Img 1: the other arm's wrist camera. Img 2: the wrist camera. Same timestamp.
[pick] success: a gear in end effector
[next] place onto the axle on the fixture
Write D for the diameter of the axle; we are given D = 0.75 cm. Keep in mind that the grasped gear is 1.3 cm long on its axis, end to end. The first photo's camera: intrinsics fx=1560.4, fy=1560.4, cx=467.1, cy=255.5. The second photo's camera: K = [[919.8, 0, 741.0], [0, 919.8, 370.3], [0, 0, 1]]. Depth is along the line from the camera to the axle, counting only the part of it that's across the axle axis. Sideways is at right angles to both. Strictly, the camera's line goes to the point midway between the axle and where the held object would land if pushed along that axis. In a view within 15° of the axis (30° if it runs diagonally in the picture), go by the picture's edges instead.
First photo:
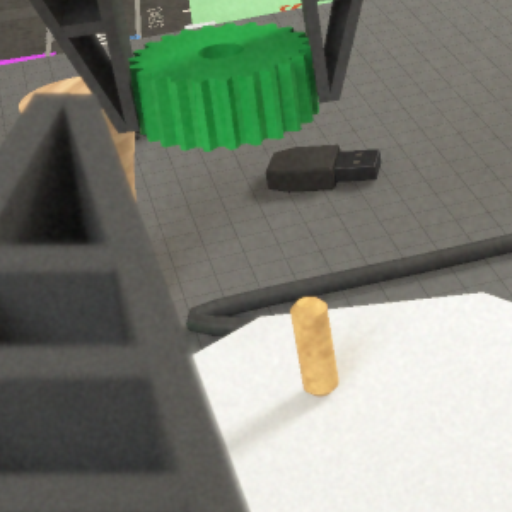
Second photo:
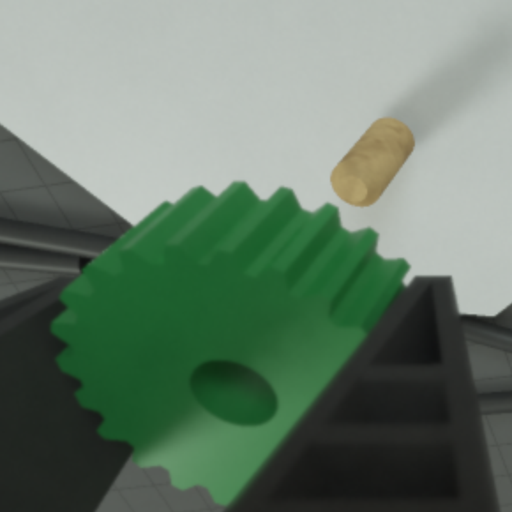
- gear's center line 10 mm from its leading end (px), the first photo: [222, 65]
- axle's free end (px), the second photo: [352, 188]
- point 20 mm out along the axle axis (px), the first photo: [293, 213]
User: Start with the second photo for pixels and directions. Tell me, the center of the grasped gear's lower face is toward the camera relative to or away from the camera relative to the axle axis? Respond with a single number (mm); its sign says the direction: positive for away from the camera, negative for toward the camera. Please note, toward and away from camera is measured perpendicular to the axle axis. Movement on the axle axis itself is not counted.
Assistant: -9
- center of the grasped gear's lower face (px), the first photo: [229, 116]
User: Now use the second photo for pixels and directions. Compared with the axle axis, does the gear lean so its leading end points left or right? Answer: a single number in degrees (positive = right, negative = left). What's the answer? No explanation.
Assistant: 1
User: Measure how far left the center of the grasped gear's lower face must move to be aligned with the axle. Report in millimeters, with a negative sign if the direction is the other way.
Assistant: 3
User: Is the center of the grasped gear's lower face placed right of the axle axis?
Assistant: yes
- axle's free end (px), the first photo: [307, 301]
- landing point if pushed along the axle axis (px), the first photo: [266, 318]
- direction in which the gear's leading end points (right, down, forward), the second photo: [0.03, -0.60, 0.80]
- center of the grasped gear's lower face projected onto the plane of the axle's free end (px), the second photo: [403, 162]
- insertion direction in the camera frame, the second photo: [-0.01, -0.58, 0.81]
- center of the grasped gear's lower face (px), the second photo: [289, 321]
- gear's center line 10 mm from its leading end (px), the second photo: [247, 376]
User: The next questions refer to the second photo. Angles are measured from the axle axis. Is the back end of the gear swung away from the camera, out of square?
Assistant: Yes
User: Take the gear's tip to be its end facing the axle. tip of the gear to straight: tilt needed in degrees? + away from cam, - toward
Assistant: +2°
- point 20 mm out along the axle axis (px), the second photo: [302, 252]
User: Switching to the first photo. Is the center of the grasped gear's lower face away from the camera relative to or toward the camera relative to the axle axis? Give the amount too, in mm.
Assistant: toward, 4 mm
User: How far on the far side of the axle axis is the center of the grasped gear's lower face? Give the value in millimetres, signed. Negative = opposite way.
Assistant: -4
